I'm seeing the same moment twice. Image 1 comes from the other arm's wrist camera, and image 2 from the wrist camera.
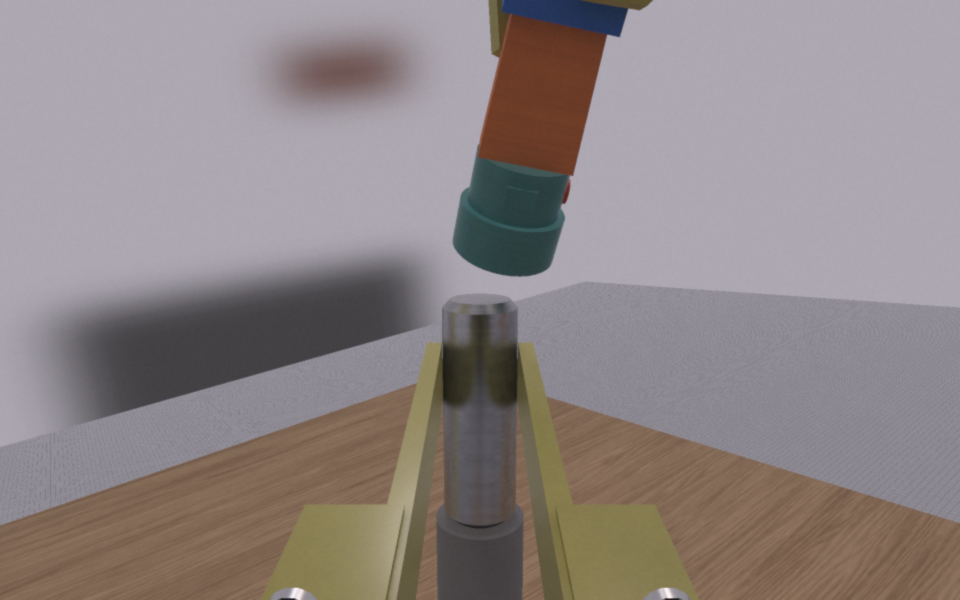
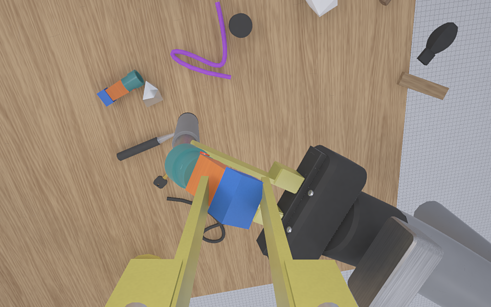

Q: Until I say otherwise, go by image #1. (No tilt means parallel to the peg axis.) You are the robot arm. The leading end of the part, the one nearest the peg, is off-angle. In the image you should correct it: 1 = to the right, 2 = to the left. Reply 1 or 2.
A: 1
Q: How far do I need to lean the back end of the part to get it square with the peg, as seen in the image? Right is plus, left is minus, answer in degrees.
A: -11°
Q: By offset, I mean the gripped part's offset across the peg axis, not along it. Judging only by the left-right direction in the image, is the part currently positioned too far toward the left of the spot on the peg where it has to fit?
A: No
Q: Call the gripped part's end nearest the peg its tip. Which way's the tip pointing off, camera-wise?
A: Away from the camera.
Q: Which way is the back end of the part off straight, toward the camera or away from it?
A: Toward the camera, by 23°.
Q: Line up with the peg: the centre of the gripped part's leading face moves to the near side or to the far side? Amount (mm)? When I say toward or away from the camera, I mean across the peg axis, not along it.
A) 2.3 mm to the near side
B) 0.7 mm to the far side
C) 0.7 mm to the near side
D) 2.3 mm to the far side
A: A
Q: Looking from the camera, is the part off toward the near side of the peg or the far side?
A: Far side
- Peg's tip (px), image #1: [480, 298]
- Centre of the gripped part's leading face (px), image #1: [502, 249]
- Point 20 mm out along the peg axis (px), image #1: [480, 217]
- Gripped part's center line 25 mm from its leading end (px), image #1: [525, 153]
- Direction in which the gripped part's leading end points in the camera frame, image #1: [-0.19, 0.82, 0.55]
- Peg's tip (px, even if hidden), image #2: [184, 166]
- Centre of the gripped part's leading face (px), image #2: [184, 163]
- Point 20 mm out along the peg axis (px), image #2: [183, 176]
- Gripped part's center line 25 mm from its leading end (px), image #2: [202, 175]
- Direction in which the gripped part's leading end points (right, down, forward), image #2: [-0.57, -0.25, 0.78]
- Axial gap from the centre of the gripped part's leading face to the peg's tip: 12.0 mm
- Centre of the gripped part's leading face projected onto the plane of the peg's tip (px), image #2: [184, 157]
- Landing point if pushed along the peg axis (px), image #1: [502, 297]
